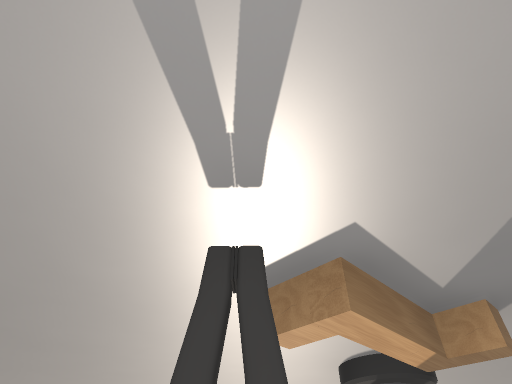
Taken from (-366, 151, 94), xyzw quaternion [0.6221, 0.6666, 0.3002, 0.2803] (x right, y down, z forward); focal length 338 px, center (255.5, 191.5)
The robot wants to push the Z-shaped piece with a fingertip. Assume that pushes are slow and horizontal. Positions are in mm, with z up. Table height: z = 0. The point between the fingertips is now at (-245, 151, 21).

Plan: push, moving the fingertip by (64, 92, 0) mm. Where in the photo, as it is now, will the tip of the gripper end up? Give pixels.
(395, 319)

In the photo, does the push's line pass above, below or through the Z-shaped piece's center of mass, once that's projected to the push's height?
Above it

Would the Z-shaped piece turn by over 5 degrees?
Yes
